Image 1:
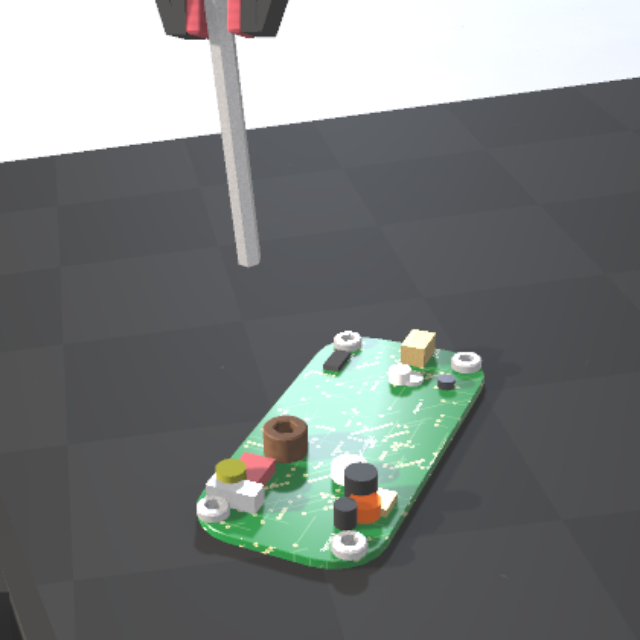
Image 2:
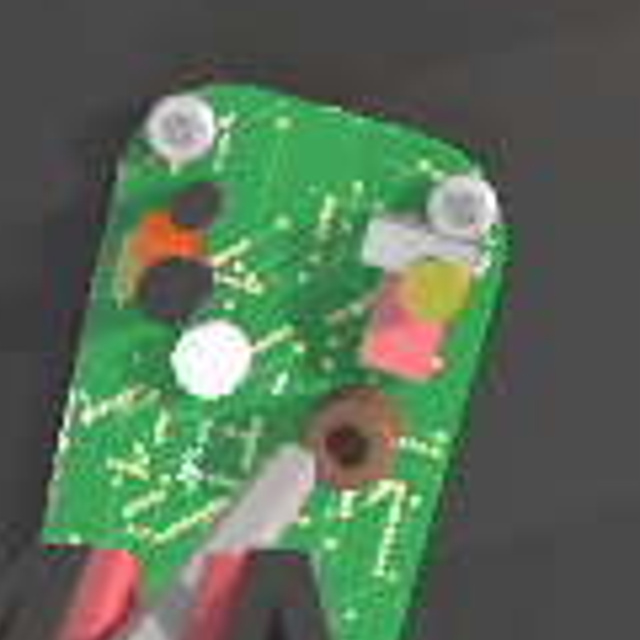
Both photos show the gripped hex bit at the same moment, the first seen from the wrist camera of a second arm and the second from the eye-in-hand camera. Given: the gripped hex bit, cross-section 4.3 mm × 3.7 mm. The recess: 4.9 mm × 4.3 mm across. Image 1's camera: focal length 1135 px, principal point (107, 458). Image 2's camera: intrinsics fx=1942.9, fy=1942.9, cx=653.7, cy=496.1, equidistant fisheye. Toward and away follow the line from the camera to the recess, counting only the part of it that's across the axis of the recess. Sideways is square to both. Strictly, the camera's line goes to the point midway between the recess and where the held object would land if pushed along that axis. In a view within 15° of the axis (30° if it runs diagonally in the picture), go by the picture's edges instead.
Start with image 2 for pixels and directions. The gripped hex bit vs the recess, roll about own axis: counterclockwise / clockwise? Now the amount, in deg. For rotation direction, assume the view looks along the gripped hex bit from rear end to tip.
Counterclockwise, 16 deg
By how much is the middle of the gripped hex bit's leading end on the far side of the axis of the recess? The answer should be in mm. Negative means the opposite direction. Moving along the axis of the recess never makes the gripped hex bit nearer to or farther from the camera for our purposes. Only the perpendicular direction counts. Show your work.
Image 2: tip at (290, 469), recess at (344, 447)
Image 1: tip at (249, 261), recess at (285, 426)
Let g be the gap along the axis, d the offset away from image 2's camera, and s the offset to the right in image 2
s ≈ -3.1 mm
In image 2 it looks 3.3 mm out along the axis: 0.34 g + 0.94 d + 0.02 s = 3.3
In image 1 it looks 30.4 mm out along the axis: 0.83 g + 0.43 d + 0.35 s = 30.4
Solving: g = 44.4 mm, d = -12.5 mm
So: -12.5
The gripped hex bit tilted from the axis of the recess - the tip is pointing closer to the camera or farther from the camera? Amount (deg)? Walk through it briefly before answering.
If it were straight, the gripped hex bit would be seen about 21° from end-on
It's seen about 14° from end-on
Its rear end leans 21 - 14 = 7° closer to the camera, so its tip points farther from the camera
So: Farther, 7 deg
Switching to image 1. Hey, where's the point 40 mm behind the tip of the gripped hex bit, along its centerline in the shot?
(223, 49)
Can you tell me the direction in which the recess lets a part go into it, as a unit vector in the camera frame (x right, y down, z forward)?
[0.12, 0.81, 0.57]
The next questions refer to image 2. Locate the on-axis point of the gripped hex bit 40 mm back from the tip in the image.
(185, 609)
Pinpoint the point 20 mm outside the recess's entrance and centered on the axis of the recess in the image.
(308, 515)
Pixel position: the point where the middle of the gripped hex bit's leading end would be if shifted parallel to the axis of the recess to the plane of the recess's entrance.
(375, 327)
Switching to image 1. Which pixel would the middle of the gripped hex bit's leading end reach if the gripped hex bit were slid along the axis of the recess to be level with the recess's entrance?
(259, 458)
